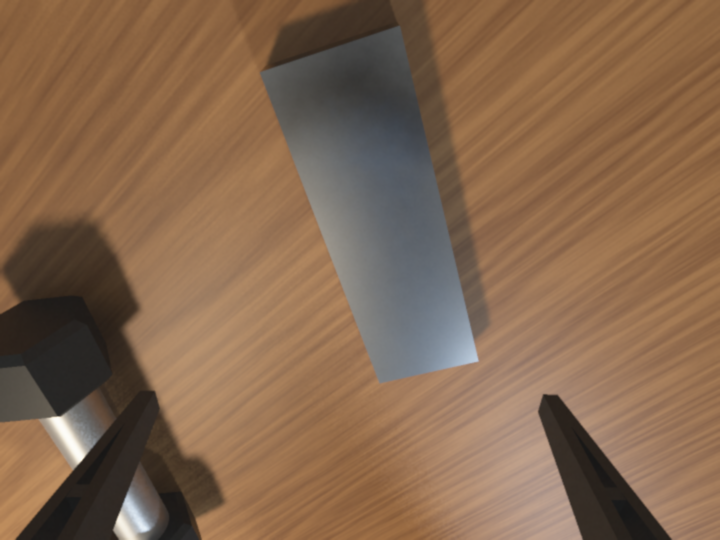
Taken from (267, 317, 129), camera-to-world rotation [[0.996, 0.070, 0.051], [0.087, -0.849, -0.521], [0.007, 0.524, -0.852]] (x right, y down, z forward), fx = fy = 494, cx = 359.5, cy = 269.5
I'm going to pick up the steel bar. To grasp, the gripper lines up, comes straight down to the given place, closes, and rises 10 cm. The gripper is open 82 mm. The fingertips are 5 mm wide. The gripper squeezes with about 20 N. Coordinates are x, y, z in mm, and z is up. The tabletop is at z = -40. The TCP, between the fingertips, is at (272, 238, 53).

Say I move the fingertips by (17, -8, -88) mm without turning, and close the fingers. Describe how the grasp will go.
It's held firmly, and lifts cleanly.
